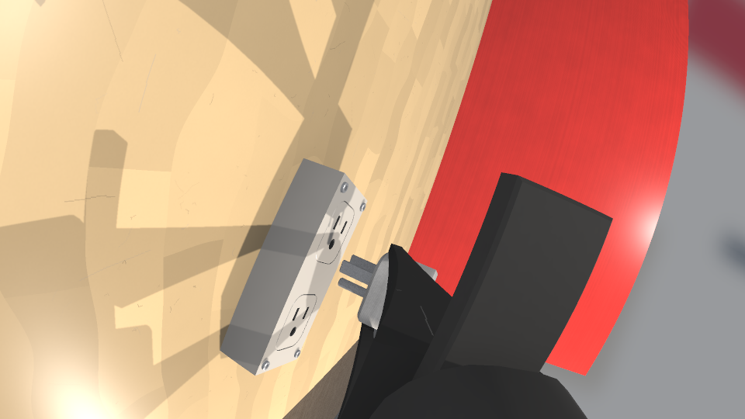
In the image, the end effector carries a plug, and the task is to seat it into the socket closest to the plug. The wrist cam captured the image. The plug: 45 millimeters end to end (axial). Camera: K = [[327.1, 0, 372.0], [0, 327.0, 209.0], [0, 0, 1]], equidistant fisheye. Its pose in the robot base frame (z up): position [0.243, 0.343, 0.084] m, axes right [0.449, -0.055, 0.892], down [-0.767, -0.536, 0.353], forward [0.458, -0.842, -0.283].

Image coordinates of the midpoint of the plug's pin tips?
(343, 271)
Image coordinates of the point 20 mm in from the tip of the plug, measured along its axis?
(378, 287)
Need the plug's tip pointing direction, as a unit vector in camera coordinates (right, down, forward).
[-0.90, -0.36, 0.25]
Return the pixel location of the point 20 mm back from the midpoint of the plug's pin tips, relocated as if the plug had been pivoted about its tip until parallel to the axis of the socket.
(378, 287)
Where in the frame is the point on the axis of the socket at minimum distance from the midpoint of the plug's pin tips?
(355, 242)
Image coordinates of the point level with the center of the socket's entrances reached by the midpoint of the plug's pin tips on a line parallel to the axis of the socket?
(323, 262)
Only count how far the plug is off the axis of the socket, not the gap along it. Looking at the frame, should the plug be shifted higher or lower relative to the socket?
Higher
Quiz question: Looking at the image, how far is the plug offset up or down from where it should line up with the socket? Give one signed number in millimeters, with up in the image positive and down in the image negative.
-16.3 mm
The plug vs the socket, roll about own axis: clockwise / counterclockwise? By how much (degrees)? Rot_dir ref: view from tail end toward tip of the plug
Counterclockwise, 19°
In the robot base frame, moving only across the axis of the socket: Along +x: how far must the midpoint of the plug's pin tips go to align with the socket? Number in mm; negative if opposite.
15.2
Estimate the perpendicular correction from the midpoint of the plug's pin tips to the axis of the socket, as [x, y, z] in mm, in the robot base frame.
[15.2, 5.9, 0.0]
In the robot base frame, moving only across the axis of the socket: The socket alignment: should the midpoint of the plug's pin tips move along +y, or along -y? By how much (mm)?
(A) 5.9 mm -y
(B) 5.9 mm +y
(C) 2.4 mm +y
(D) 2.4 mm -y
B
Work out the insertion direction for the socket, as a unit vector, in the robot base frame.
[0.00, 0.00, -1.00]
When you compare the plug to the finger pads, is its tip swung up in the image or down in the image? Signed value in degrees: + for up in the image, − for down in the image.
1
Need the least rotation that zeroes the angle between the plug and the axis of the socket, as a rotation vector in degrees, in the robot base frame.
[-2, -1, 0]
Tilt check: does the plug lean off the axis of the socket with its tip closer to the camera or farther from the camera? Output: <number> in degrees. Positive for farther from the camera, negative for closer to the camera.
-2
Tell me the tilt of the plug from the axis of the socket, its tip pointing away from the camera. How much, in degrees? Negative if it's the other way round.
-2
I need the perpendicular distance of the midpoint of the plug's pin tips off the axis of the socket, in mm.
16.3 mm
